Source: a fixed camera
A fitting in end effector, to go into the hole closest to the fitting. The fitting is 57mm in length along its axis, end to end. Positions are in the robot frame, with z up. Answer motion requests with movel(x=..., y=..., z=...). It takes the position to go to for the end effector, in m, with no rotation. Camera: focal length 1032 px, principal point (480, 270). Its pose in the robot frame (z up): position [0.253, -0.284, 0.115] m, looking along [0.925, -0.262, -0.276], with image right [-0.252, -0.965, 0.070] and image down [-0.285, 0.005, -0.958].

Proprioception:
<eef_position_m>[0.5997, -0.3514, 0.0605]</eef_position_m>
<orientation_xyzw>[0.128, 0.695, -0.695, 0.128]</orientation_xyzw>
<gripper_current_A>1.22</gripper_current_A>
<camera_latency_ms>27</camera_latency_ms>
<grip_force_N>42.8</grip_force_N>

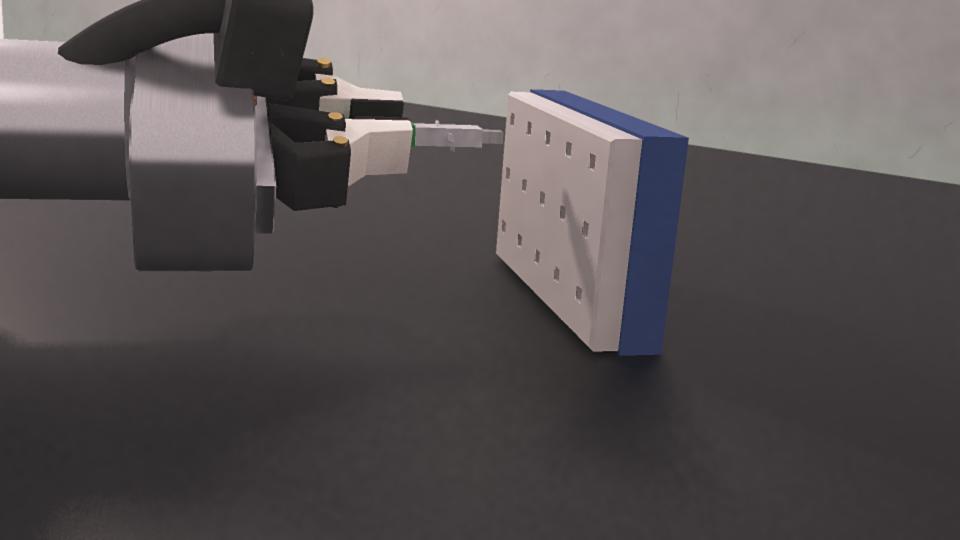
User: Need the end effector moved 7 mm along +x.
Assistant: movel(x=0.6067, y=-0.3514, z=0.0605)
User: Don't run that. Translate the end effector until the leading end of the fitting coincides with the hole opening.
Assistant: movel(x=0.5998, y=-0.3685, z=0.0605)
